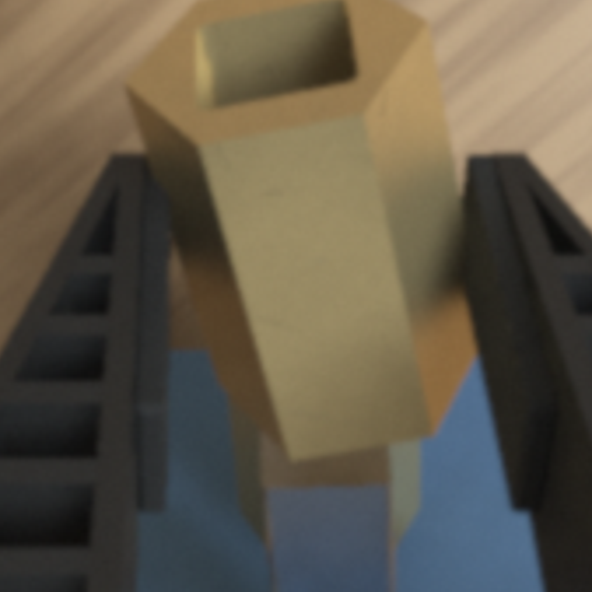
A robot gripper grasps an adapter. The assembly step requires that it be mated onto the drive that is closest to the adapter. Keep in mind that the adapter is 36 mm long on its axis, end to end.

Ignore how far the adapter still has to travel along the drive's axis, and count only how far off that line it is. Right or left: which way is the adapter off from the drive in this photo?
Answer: It's off to the right.

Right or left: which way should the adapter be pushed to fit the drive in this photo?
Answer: It should be pushed to the left.

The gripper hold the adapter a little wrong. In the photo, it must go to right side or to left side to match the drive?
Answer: Left side

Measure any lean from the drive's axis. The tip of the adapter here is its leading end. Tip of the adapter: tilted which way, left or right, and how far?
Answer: 8° to the right

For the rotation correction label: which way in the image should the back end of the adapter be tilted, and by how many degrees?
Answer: Right, 8°

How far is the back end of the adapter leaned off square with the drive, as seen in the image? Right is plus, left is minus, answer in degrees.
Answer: -8°

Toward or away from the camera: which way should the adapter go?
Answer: Away from the camera

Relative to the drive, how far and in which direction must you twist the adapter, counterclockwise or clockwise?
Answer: Twist it 2° clockwise.

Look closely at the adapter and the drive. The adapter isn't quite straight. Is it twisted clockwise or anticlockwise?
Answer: anticlockwise
